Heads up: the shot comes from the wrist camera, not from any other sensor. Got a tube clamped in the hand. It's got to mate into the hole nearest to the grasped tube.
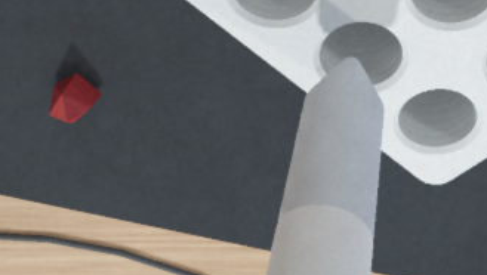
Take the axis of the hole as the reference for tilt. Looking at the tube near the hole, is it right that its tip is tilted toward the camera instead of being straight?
No

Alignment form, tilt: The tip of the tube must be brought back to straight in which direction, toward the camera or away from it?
The tip must be brought back 3° toward the camera.

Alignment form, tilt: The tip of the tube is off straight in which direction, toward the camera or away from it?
The tip is off straight by 3° away from the camera.

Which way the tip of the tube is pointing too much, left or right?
It points too much to the right.

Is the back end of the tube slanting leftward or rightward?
It slants leftward.

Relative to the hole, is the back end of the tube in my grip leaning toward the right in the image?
No

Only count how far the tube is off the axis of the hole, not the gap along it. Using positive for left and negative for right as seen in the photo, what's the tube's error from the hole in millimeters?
+3.0 mm

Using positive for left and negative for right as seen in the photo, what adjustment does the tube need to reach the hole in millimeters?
-3.0 mm
